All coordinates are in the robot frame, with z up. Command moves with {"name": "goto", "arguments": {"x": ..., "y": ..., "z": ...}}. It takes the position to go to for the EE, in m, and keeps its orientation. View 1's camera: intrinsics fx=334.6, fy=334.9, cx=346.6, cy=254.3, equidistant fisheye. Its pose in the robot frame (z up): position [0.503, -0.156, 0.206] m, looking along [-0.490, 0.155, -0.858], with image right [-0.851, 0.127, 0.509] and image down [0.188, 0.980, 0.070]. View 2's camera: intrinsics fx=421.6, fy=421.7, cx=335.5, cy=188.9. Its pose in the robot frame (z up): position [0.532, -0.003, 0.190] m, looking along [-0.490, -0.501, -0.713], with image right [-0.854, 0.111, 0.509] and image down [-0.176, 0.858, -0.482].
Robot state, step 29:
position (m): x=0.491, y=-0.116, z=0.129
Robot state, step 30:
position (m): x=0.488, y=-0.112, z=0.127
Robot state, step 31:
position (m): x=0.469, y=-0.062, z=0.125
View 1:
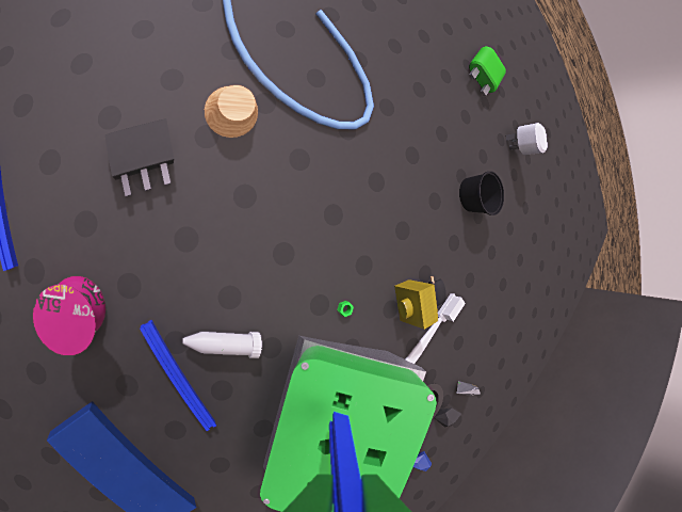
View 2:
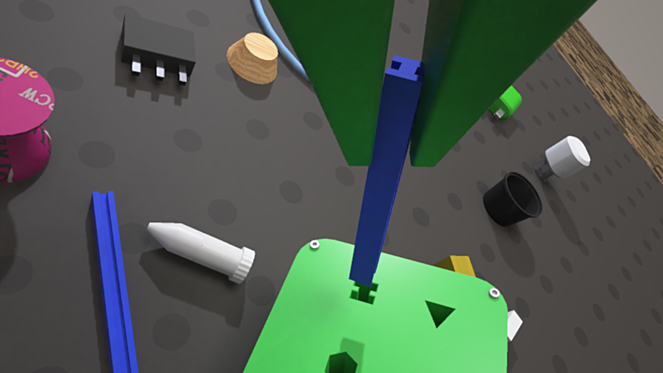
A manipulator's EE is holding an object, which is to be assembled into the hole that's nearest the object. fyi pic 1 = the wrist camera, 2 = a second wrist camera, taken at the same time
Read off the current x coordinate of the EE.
0.469
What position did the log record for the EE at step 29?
x=0.491, y=-0.116, z=0.129
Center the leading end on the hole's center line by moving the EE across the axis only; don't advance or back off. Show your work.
Now at x=0.469, y=-0.062, z=0.125
Move by x=-0.003, y=-0.004, z=0.000
x: 0.469 - 0.003 = 0.466
y: -0.062 - 0.004 = -0.066
z: 0.125 + 0.000 = 0.125
So: {"name": "goto", "arguments": {"x": 0.466, "y": -0.066, "z": 0.125}}
